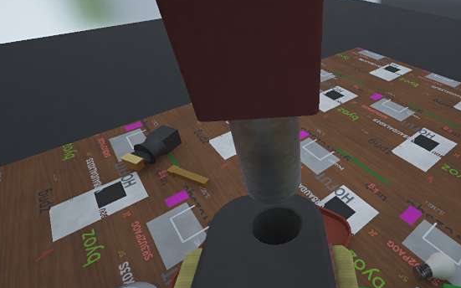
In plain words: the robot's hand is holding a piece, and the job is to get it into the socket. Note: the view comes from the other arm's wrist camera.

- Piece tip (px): (273, 180)
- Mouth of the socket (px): (276, 223)
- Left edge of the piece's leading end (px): (246, 183)
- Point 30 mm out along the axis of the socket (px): (268, 86)
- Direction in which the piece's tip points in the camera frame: [0.01, 0.74, 0.67]
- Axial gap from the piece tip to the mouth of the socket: 13.2 mm
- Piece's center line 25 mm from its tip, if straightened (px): (263, 36)
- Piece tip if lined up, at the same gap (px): (273, 171)
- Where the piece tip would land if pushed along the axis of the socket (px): (276, 234)
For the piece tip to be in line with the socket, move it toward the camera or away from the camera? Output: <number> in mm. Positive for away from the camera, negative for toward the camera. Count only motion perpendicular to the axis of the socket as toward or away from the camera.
3.1
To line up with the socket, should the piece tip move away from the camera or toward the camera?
Away
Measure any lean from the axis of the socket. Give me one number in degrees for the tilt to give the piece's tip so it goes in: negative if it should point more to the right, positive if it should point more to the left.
+2°
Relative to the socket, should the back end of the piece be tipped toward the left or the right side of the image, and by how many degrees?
Toward the right side, 2 degrees
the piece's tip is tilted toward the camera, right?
no
